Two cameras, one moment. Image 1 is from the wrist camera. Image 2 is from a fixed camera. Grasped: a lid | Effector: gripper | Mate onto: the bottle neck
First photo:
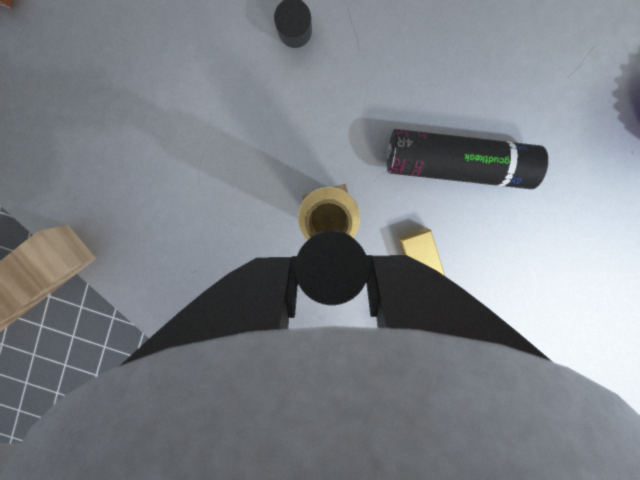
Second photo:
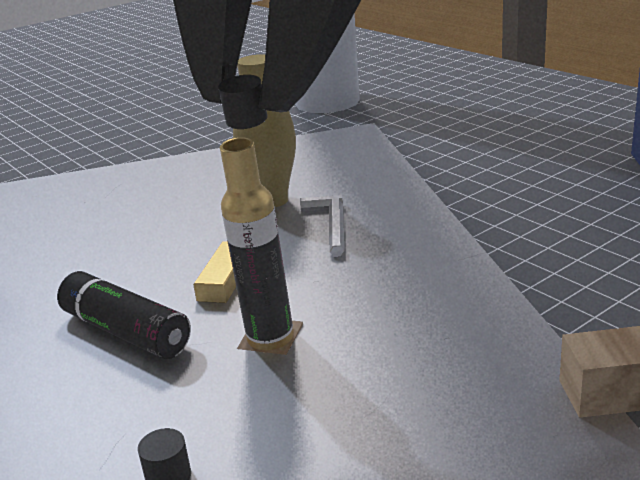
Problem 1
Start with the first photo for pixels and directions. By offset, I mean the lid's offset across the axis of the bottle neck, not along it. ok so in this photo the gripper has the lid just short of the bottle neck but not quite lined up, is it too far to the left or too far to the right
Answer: too far to the right
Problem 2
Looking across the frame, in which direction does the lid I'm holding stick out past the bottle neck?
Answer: To the right.
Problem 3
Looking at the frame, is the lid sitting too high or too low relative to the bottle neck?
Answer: Too low
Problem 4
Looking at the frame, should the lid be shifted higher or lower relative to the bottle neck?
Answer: Higher
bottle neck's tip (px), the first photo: (328, 223)
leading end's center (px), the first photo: (331, 260)
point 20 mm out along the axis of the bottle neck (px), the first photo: (328, 228)
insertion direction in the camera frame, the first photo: [0.02, -0.08, 1.00]
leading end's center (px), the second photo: (246, 119)
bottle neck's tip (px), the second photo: (236, 144)
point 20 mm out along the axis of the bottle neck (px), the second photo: (228, 96)
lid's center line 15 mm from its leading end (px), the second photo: (239, 84)
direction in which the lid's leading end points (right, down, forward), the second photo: [0.13, 0.82, 0.56]
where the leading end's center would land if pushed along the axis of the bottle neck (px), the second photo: (249, 134)
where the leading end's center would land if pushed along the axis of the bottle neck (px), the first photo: (331, 257)
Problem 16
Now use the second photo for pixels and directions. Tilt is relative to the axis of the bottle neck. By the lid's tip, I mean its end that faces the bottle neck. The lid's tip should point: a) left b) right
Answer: a
